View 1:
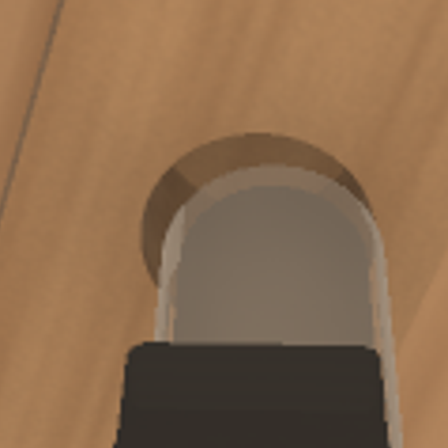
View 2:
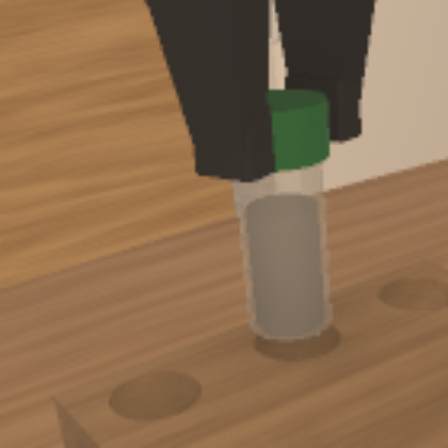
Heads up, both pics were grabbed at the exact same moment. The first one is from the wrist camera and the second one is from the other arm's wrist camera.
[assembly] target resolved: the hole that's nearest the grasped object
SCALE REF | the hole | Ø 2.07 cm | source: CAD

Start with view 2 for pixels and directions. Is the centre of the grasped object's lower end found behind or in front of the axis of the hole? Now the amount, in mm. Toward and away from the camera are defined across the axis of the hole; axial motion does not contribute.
0.6 mm behind
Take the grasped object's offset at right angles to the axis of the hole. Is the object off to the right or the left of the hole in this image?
The left
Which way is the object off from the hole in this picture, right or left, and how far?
Left, 1.3 mm
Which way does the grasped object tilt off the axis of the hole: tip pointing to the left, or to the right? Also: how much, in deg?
0°
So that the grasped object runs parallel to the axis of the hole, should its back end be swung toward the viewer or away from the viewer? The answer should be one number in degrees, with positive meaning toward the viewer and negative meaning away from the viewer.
0
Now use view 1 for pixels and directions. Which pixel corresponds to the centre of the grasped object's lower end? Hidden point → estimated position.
(273, 259)
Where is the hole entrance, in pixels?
(258, 240)
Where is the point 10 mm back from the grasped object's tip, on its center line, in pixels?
(273, 323)
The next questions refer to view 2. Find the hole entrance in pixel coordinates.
(297, 339)
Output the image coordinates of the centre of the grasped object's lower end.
(291, 325)
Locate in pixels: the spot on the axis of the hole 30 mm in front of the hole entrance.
(288, 220)
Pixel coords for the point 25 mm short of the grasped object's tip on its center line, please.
(283, 225)
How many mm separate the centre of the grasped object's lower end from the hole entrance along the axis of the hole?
3.7 mm
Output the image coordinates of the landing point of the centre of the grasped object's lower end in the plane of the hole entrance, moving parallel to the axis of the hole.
(292, 339)
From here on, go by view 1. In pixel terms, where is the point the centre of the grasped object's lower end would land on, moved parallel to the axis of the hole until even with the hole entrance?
(273, 236)
